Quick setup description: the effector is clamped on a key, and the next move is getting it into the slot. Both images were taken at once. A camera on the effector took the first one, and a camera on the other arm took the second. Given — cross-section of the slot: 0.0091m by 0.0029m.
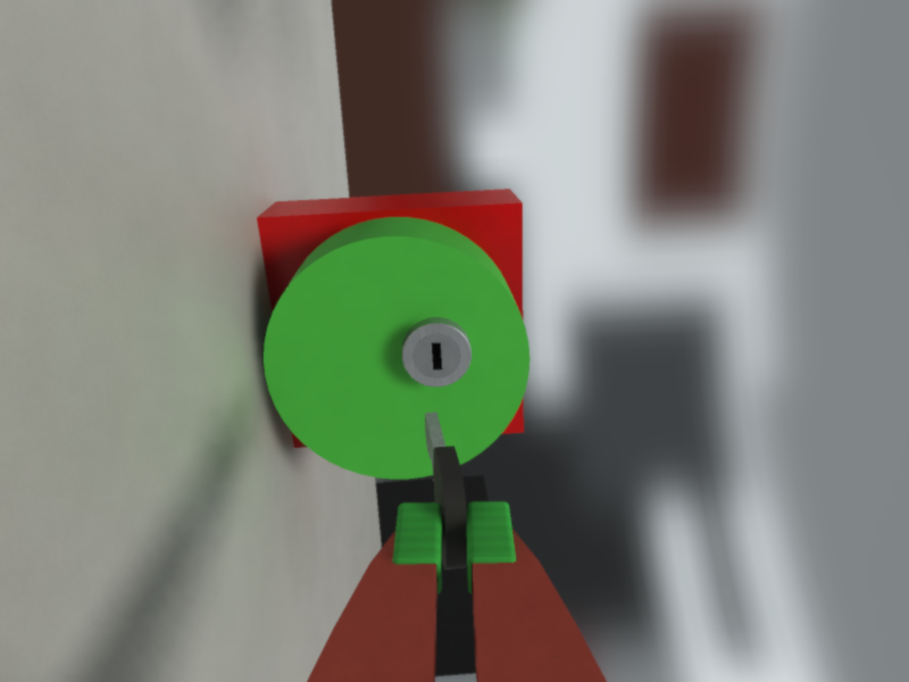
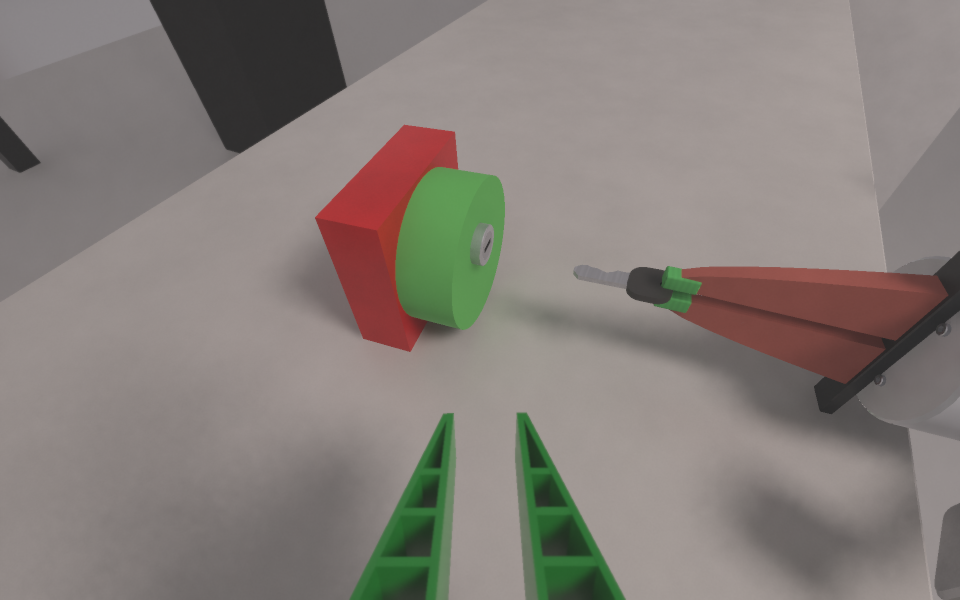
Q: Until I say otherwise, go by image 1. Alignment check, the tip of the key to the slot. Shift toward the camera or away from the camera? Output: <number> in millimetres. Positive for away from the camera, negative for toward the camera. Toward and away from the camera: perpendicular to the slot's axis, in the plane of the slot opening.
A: 2

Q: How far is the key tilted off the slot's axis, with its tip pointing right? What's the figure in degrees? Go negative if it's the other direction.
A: -5

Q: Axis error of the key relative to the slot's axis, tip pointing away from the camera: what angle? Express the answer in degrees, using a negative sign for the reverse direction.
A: 4

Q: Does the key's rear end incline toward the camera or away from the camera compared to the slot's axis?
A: Toward

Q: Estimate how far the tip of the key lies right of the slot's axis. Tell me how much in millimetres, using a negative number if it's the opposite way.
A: -3

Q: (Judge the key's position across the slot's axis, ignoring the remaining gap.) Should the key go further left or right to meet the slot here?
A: right
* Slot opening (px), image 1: (436, 356)
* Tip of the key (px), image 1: (430, 424)
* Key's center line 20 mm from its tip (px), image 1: (439, 465)
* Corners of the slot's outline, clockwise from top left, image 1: (431, 342), (440, 342), (442, 369), (433, 370)
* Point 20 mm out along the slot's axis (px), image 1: (439, 384)
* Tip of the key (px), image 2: (574, 270)
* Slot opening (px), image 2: (487, 245)
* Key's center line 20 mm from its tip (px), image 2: (616, 278)
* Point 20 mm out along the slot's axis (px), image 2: (525, 253)
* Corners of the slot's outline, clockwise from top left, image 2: (490, 237), (490, 242), (484, 253), (484, 249)
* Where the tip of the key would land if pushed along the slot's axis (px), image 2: (486, 252)
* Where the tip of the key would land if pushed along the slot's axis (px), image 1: (427, 351)

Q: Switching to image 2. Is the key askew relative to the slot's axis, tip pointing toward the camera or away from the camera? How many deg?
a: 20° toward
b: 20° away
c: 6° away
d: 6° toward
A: c

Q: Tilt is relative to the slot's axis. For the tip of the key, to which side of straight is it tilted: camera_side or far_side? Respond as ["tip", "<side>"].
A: ["tip", "far_side"]
